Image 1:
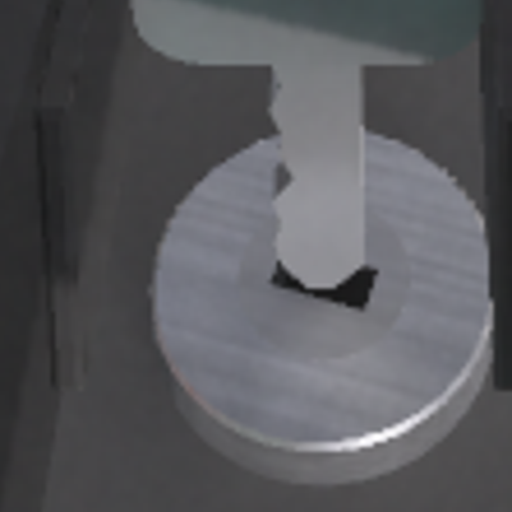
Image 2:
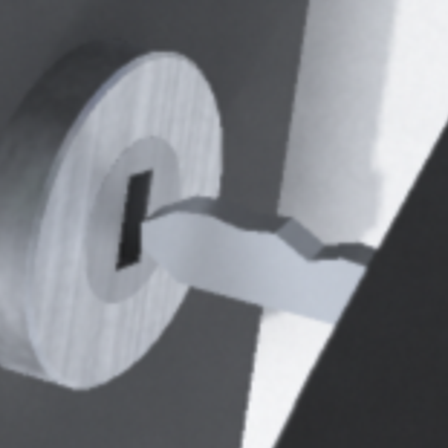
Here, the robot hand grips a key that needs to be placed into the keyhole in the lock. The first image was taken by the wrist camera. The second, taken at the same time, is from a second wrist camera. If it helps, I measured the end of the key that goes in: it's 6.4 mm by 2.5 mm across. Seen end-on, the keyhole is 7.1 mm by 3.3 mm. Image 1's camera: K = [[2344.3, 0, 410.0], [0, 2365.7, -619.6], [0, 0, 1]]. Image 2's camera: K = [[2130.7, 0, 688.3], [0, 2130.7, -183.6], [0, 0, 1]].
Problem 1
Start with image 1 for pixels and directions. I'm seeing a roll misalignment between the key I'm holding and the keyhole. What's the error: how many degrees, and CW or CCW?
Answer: 17° CCW
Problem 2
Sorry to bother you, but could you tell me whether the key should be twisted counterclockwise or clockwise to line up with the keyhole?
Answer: Clockwise
